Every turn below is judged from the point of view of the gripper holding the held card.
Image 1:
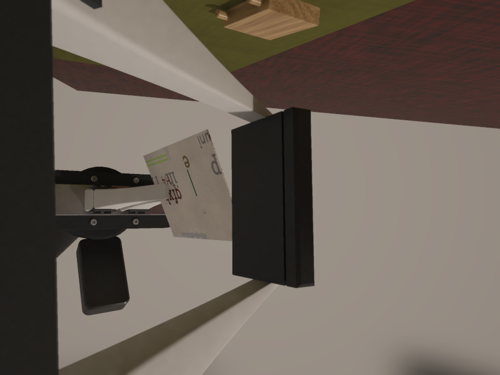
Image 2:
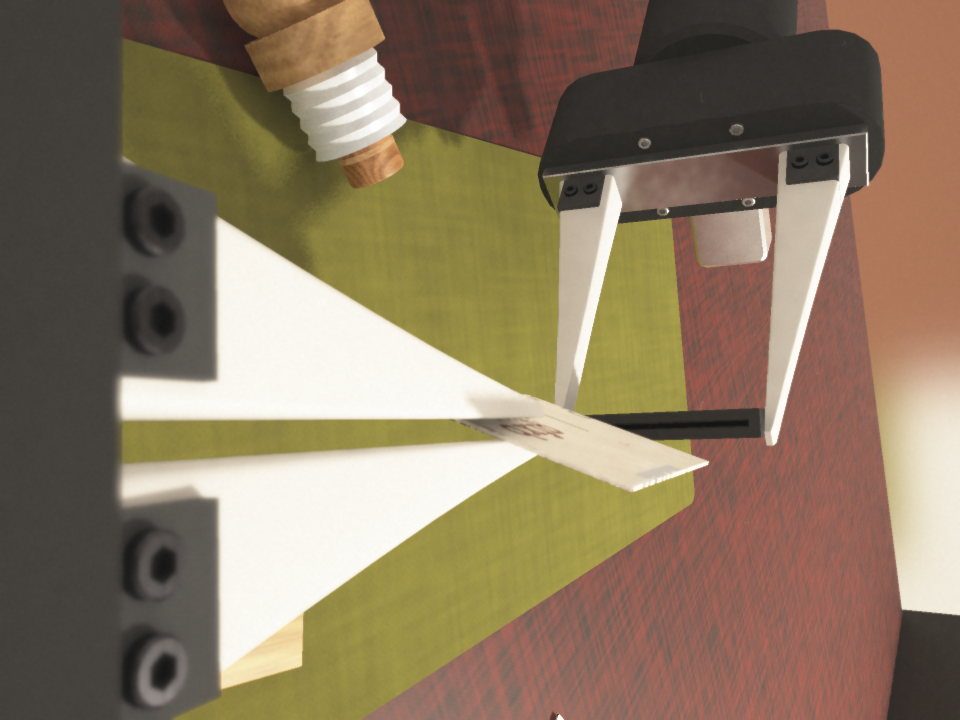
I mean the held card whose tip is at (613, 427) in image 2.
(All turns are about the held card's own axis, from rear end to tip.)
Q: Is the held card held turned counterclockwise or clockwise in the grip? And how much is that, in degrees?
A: Clockwise, 22 deg
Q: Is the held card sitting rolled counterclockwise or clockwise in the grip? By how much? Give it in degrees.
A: Clockwise, 22 deg
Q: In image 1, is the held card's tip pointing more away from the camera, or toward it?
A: Toward
